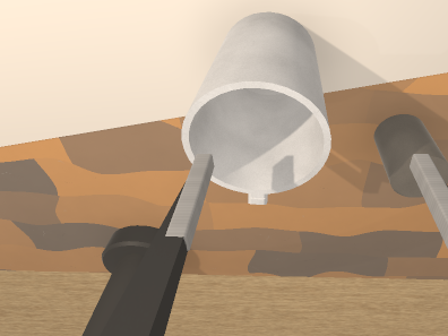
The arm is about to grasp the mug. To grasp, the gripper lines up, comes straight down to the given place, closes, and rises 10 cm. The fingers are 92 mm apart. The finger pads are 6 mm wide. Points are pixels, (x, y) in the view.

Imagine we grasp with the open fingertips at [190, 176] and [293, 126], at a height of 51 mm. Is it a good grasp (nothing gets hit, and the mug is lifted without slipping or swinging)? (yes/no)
no
